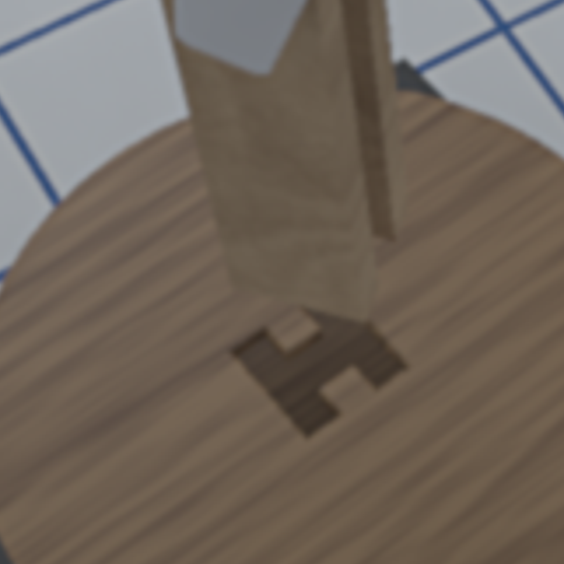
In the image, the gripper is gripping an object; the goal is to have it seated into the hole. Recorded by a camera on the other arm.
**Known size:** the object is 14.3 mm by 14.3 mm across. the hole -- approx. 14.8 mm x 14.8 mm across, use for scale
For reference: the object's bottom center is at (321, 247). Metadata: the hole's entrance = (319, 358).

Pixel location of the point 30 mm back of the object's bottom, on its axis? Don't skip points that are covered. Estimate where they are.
(289, 68)
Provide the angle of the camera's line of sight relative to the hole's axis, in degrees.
30°
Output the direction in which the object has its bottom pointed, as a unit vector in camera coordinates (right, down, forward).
[0.01, 0.43, 0.90]
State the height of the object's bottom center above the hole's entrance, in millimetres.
31.3 mm
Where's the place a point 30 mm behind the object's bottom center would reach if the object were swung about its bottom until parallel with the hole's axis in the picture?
(291, 70)
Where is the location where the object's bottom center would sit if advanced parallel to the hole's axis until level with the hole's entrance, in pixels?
(344, 392)
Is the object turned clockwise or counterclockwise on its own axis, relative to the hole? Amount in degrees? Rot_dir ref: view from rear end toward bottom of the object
counterclockwise, 34°
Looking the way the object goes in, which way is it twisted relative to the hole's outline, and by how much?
Counterclockwise, 34°
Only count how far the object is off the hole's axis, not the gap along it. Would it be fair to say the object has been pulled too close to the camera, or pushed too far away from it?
pulled
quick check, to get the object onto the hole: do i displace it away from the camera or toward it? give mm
away from the camera, 5.0 mm
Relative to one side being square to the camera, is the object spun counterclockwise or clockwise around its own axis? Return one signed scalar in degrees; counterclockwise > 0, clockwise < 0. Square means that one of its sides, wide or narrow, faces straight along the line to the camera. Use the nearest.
-27
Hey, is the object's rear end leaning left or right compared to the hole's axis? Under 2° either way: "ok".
ok
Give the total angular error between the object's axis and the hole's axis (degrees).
1°
